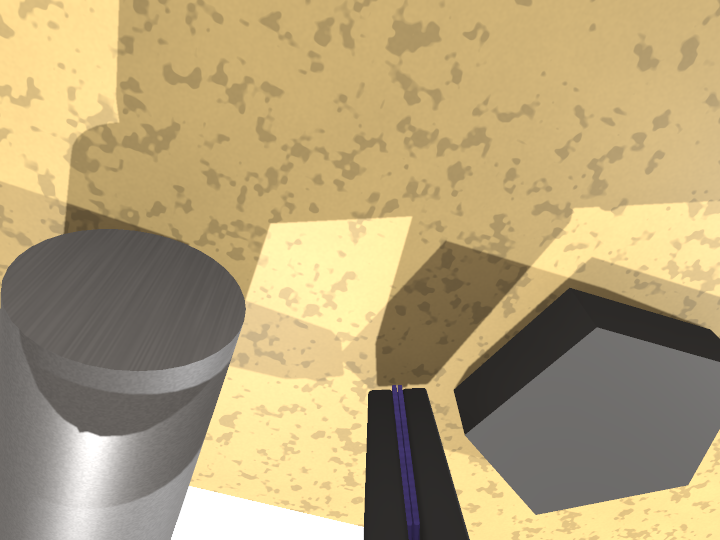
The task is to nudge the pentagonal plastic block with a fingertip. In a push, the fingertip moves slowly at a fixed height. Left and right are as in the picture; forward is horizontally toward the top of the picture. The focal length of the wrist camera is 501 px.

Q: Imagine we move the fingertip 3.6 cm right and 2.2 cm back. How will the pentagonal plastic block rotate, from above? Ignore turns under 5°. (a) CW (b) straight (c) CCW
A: c

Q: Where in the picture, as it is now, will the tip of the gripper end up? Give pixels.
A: (536, 468)
